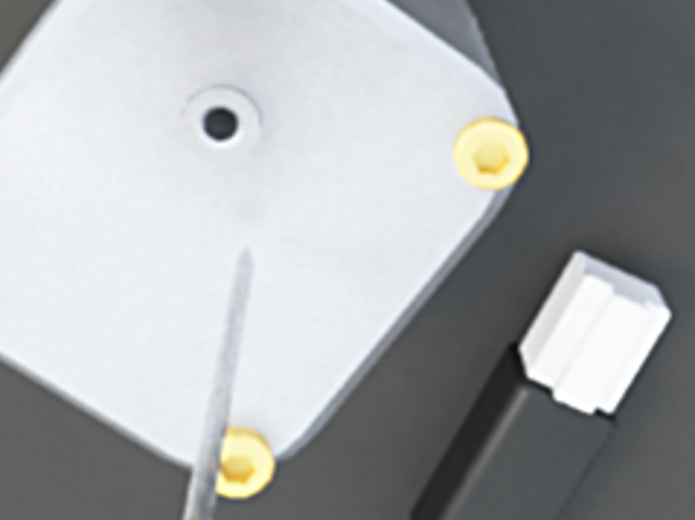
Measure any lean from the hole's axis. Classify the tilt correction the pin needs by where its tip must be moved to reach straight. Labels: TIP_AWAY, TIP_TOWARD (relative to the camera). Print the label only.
TIP_AWAY
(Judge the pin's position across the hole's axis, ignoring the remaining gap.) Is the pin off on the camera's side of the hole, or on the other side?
the other side
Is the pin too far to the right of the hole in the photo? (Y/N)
Y
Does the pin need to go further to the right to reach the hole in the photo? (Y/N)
N
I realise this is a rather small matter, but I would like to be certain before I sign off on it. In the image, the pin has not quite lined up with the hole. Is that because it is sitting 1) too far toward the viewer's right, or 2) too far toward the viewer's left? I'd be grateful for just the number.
1
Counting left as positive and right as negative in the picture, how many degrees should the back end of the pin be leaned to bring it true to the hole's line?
-3°
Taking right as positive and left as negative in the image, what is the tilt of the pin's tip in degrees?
3°
